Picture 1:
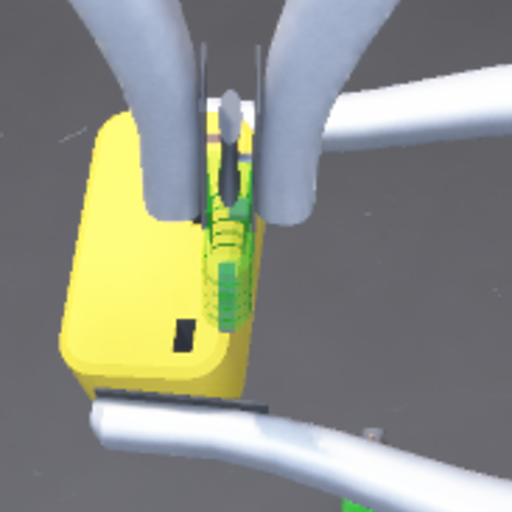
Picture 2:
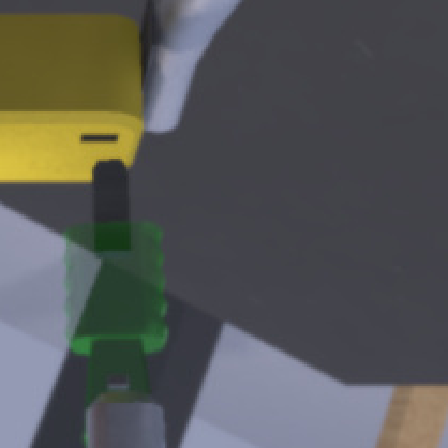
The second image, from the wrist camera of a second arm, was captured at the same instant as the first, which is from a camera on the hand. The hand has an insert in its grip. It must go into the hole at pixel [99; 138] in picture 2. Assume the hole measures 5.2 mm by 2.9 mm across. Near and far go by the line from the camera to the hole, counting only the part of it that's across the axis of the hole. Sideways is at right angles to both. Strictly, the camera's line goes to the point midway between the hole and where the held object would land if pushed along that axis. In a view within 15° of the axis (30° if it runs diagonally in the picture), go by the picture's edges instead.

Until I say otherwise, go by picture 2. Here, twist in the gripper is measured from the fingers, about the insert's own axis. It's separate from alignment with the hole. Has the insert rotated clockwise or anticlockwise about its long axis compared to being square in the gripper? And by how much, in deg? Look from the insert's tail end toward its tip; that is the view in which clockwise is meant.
0°
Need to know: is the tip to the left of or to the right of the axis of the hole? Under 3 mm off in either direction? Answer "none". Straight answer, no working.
none
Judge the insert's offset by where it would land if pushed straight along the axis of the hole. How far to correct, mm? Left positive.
1.3 mm
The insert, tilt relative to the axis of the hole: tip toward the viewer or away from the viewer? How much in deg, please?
Away, 10°
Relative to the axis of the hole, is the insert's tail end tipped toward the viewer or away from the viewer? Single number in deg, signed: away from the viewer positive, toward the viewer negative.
-10
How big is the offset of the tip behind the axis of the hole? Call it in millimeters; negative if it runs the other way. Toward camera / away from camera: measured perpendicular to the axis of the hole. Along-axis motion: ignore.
-7.2
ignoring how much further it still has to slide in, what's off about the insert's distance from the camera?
it's too close
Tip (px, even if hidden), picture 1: [226, 322]
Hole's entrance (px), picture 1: [184, 335]
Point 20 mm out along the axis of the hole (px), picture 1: [154, 272]
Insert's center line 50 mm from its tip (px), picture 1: [230, 126]
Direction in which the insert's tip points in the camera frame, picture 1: [-0.05, 0.42, 0.91]
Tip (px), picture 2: [109, 162]
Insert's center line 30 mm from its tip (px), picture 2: [117, 376]
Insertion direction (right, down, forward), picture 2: [0.00, -0.96, 0.30]
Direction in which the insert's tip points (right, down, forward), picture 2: [0.02, -0.89, 0.46]
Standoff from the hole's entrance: 6.4 mm
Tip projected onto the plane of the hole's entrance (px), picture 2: [108, 117]
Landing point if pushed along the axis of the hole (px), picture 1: [234, 341]
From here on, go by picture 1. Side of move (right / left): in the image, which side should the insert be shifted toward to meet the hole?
Left
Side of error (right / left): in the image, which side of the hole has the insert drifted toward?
Right
